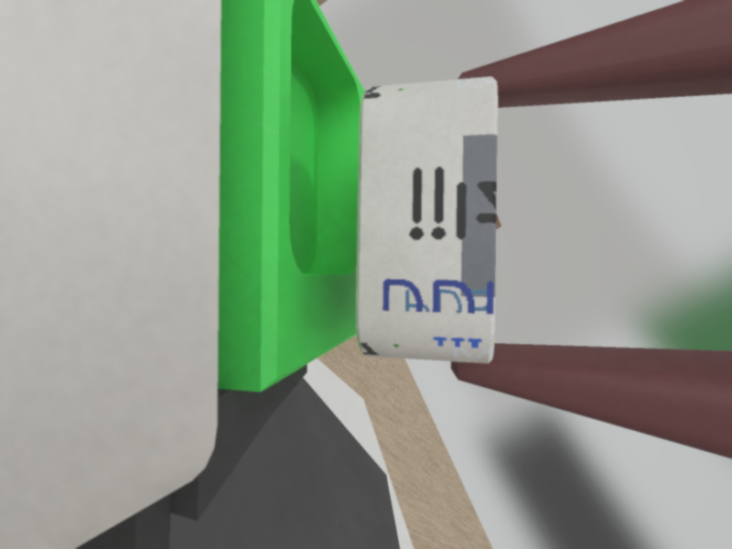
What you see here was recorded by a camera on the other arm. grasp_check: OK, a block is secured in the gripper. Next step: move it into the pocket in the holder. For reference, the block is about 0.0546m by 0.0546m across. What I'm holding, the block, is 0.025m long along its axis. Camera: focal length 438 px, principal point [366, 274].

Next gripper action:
Move the block 17.8 mm toward the top of the picture and 0.9 mm toward the viewer. Then slide it straight in.
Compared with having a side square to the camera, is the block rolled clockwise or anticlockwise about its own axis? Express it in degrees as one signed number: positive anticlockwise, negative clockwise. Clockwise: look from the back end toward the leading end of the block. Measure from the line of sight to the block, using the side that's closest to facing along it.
-6.8
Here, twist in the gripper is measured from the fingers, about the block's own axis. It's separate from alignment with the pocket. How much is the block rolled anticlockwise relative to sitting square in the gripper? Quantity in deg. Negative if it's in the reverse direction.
-11.5
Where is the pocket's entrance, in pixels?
[334, 160]
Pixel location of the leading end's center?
[382, 233]
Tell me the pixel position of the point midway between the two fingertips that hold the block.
[452, 233]
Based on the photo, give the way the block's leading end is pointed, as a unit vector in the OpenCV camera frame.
[-0.98, -0.01, 0.22]
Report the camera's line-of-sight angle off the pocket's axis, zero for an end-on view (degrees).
73.8 deg
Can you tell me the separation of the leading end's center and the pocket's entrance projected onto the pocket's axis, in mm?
11.4 mm
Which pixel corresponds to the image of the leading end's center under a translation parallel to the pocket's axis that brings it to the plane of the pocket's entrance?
[338, 233]
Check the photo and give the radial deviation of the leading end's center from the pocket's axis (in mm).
17.8 mm
